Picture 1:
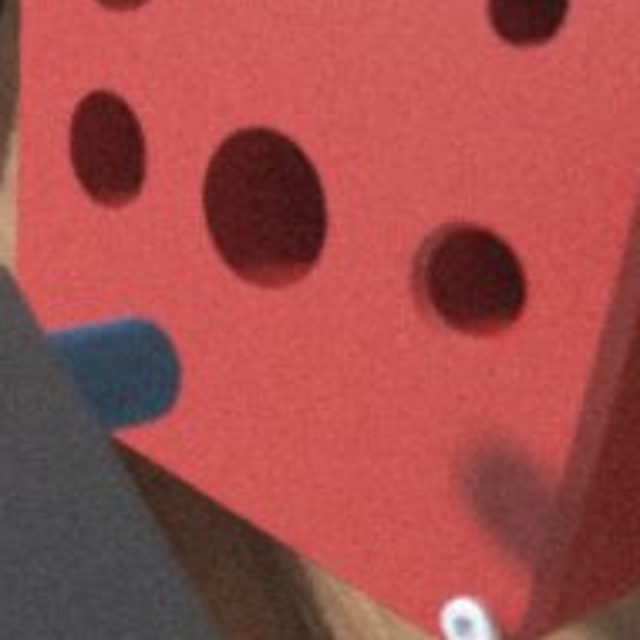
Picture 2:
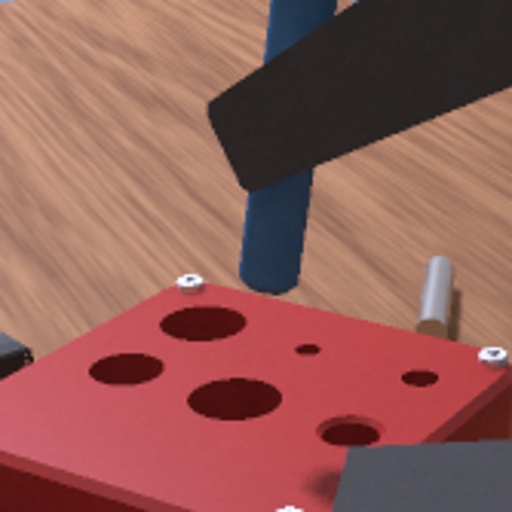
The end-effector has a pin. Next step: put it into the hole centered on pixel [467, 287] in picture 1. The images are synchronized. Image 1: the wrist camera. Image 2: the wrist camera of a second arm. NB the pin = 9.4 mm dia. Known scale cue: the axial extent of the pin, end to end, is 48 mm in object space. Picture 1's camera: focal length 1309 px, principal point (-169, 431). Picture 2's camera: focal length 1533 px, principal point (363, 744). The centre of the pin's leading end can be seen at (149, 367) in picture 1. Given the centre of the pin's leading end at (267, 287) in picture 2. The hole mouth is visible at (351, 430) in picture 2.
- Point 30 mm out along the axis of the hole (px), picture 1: (201, 381)
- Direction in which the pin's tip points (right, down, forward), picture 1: [0.81, -0.18, 0.55]
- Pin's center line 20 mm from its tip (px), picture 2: (284, 156)
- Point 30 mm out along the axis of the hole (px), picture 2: (349, 253)
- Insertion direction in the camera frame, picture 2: [0.00, 0.78, 0.62]
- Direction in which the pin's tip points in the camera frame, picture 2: [-0.16, 0.82, 0.55]
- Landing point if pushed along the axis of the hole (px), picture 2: (273, 427)
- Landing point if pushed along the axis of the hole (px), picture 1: (347, 299)

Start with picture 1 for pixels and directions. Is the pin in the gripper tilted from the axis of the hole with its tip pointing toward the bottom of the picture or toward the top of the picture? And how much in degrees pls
4 degrees down

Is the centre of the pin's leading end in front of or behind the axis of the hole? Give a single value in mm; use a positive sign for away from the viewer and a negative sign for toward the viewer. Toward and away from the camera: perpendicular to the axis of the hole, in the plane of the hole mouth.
12.7

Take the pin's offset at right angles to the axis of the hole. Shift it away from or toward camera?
Toward

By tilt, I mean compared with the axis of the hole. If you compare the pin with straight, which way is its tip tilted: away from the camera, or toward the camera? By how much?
Away from the camera, 10 degrees

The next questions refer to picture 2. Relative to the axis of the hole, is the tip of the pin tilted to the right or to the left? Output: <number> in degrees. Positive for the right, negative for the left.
-10

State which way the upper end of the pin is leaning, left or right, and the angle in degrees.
Right, 10 degrees

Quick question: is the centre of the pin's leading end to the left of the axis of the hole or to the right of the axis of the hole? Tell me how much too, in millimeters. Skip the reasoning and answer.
12.8 mm left

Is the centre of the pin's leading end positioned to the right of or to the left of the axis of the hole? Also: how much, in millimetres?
12.8 mm left
